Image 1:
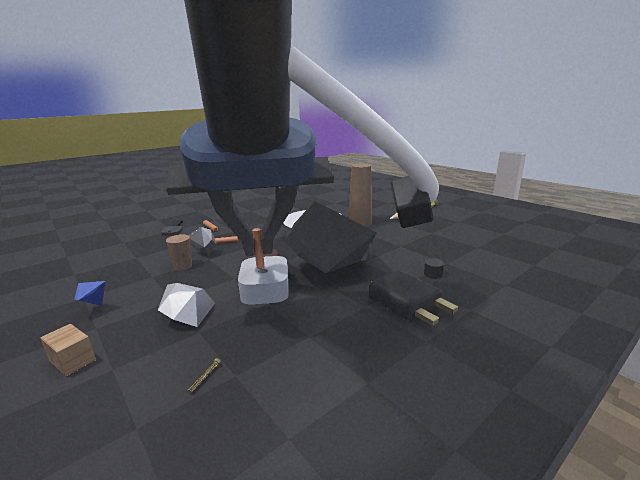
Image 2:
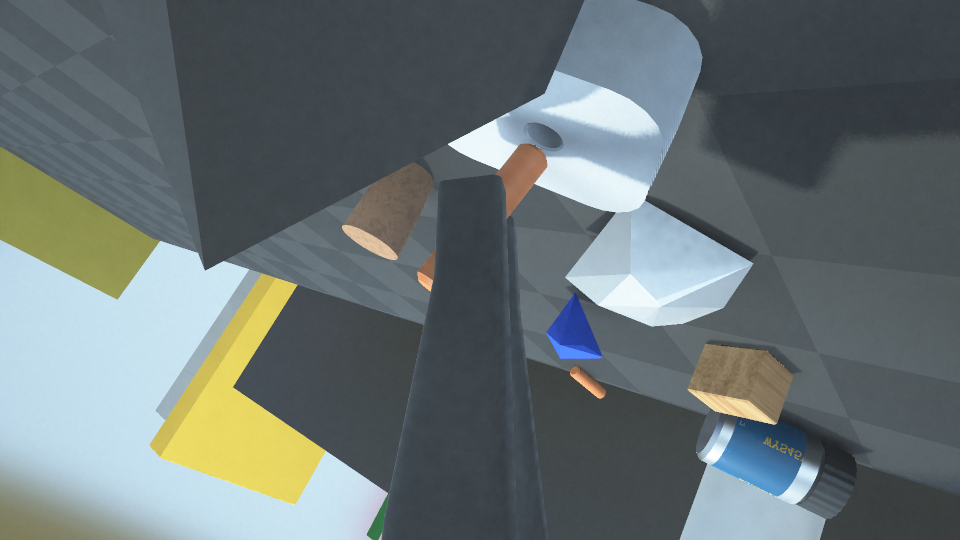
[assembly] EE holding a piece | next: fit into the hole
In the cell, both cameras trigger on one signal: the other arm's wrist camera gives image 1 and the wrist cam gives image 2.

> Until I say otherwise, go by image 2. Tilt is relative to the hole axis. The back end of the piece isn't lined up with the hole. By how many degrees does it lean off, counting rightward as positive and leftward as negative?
-9.2°
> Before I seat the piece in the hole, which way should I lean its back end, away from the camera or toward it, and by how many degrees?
Toward the camera, by 4.2 degrees.
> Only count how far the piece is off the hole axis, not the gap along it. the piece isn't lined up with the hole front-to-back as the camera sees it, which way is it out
back, away from the camera
